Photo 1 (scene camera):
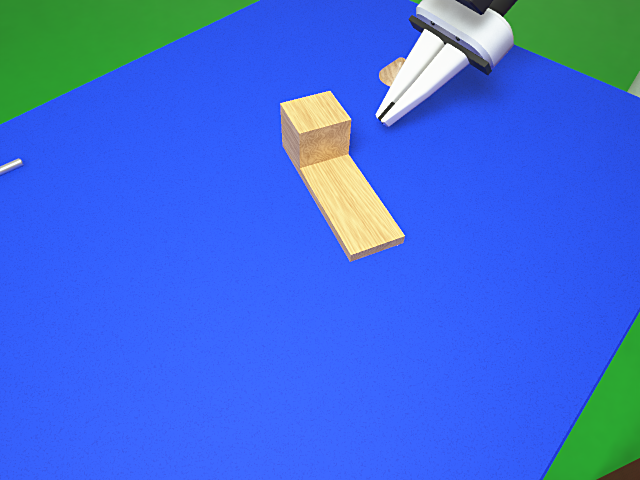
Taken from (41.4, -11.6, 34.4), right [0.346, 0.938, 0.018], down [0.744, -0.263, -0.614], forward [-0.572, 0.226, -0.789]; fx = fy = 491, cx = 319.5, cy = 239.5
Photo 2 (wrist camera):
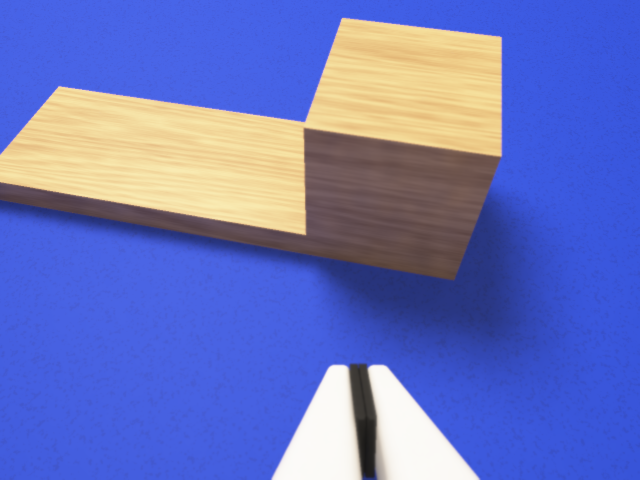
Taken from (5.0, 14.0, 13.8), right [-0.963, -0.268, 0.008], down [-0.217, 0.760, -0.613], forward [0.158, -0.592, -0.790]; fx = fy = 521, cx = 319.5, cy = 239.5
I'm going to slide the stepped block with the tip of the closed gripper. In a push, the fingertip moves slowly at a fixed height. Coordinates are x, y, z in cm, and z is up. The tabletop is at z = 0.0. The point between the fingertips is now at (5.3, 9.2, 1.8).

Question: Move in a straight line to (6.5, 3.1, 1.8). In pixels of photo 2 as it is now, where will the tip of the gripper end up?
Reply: (364, 199)

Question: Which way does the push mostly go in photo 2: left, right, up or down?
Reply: up

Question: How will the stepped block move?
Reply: It slides, and turns counterclockwise by about 10° (seen from above).

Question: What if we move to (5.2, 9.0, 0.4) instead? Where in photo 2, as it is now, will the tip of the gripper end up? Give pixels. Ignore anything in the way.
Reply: (357, 406)

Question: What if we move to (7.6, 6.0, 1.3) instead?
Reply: (304, 272)
